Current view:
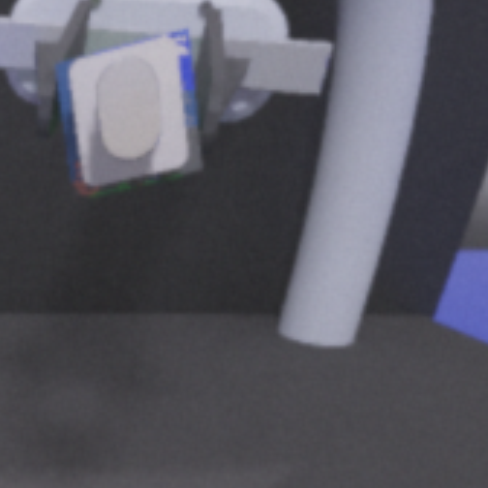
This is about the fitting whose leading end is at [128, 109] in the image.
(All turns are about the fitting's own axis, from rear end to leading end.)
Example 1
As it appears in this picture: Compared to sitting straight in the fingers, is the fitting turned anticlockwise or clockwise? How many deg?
18° anticlockwise
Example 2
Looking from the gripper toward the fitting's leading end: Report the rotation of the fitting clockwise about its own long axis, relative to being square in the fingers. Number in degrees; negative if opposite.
18
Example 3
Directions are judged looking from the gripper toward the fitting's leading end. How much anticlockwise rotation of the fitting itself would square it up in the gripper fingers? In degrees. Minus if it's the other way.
18
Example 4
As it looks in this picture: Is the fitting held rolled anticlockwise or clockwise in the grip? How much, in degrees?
18° anticlockwise
